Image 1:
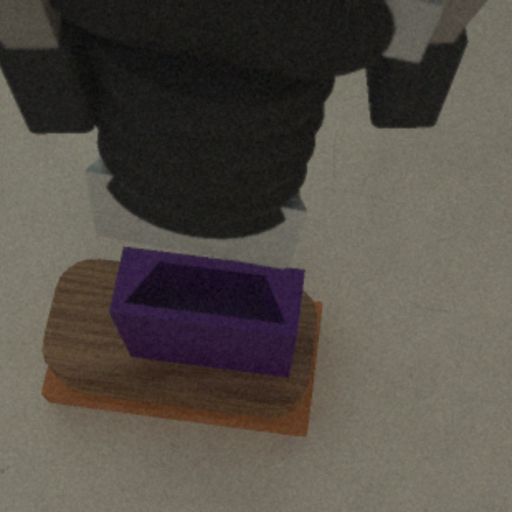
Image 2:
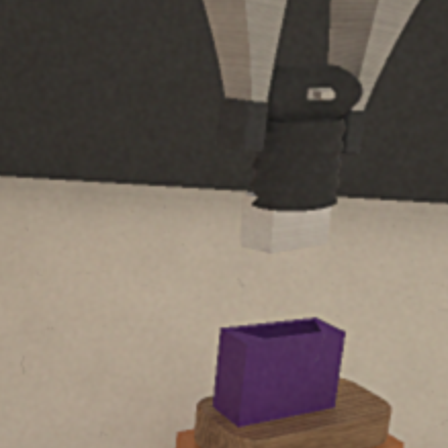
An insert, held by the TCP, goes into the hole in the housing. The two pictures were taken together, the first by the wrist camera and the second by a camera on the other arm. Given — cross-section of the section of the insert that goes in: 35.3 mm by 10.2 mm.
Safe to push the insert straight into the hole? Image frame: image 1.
No. Tilt the insert's tail end 7 deg left and 3 deg closer to the camera, pivoting on its tip. Move the insert 0.6 mm right and 2.2 mm farther from the camera. Then slide it straight in.
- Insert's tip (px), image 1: (197, 230)
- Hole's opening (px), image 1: (208, 290)
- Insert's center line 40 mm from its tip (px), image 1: (211, 55)
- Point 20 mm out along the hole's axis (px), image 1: (202, 247)
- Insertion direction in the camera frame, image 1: [-0.01, 0.29, 0.96]
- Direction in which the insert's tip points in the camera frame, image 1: [-0.13, 0.34, 0.93]
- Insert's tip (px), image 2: (290, 244)
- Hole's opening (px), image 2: (284, 329)
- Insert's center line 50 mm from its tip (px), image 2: (303, 95)
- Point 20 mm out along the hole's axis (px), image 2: (291, 275)
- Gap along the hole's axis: 30.3 mm
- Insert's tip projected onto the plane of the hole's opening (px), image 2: (280, 327)
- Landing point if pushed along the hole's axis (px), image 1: (206, 299)
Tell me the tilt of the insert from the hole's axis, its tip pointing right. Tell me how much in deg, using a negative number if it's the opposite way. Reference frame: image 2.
+2
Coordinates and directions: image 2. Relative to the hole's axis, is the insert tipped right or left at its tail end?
Left
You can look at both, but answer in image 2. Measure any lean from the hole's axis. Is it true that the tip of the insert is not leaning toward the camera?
Yes
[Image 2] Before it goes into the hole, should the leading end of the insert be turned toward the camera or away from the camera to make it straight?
toward
